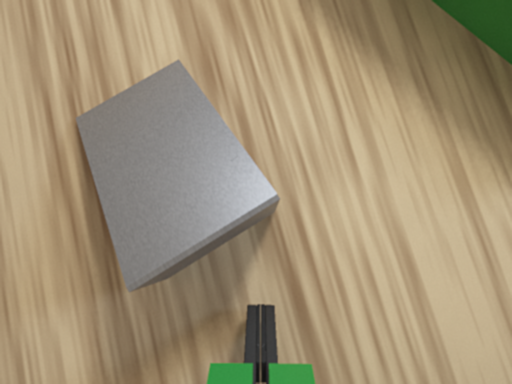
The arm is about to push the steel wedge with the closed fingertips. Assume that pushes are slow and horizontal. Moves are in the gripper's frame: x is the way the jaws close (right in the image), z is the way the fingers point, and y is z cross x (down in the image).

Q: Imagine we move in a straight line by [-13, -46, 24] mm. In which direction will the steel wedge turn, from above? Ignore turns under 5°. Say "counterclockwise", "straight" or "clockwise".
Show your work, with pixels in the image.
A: The push goes from [260, 313] to [233, 195].
In the image, it goes mostly up.
The center of mass is at [180, 181]. Projected to the push's height, it's at [184, 185].
The push's line passes right of the center of mass.
Pushing up, right of the center of mass, turns it counterclockwise.
Answer: counterclockwise
